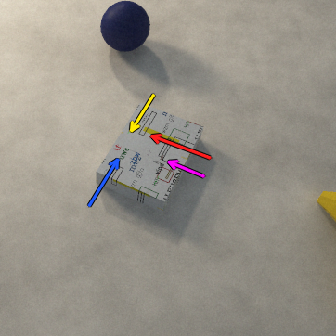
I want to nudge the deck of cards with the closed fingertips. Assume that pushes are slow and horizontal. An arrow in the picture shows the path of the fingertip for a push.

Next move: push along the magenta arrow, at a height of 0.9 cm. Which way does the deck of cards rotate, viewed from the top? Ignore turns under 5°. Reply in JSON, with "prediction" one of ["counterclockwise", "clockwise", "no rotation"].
{"prediction": "no rotation"}
